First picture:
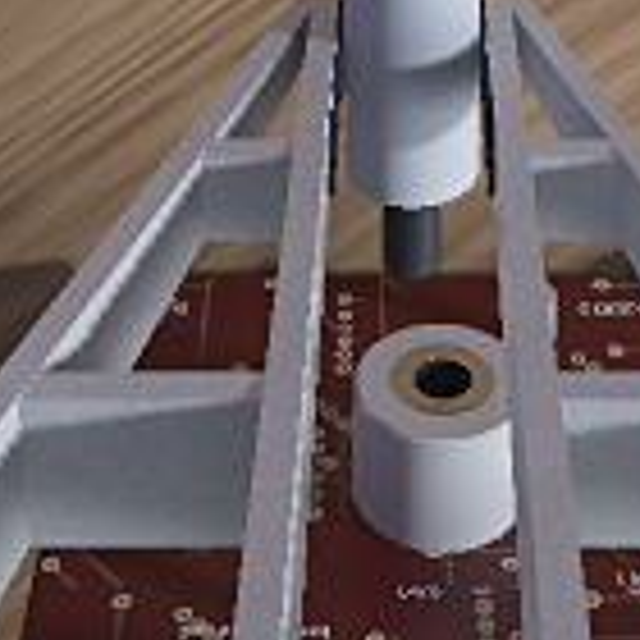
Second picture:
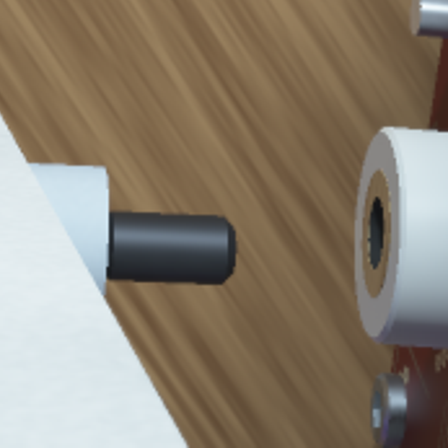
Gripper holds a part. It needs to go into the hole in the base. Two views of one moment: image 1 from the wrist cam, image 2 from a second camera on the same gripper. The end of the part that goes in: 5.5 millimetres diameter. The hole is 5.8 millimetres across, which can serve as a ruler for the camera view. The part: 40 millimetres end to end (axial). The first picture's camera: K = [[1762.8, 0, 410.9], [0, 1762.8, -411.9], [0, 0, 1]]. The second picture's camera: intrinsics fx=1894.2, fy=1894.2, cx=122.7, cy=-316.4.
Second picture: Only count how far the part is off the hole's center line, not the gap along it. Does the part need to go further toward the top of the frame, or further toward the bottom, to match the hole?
Further toward the top
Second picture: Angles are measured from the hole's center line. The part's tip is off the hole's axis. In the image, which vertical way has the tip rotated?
Up
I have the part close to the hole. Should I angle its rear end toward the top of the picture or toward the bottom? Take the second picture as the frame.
Top
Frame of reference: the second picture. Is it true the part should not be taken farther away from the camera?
Yes
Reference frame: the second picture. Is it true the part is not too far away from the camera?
No
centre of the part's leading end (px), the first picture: (411, 267)
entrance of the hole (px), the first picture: (442, 379)
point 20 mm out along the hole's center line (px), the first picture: (449, 195)
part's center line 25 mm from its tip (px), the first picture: (411, 33)
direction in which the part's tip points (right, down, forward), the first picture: [0.00, 0.96, 0.27]
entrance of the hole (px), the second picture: (376, 232)
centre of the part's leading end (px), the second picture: (232, 250)
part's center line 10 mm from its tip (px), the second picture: (112, 245)
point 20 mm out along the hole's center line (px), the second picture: (134, 212)
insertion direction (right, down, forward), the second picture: [0.99, 0.10, 0.08]
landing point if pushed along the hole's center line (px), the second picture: (367, 262)
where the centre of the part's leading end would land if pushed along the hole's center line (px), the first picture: (408, 370)
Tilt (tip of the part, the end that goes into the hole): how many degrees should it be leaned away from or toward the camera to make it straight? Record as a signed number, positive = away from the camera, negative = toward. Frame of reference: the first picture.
-2°
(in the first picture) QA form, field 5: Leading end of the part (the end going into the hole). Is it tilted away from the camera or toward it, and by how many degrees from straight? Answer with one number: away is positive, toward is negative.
2°
